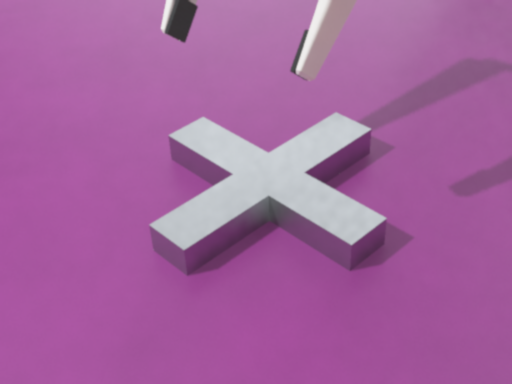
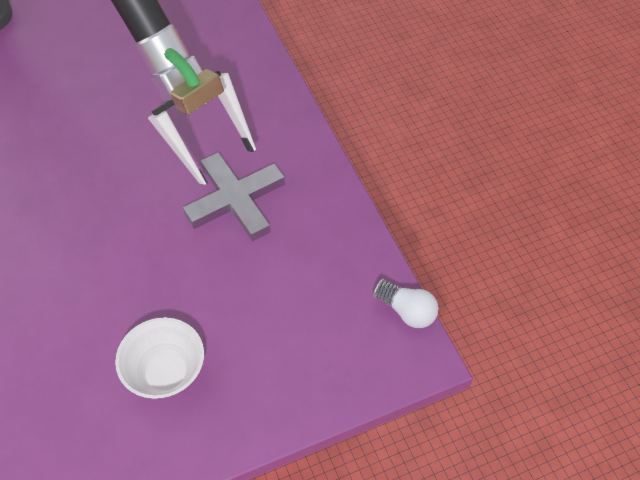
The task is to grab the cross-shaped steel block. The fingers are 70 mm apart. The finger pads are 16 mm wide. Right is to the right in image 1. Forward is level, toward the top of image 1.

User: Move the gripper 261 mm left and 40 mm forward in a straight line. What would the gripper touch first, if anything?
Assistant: Nothing
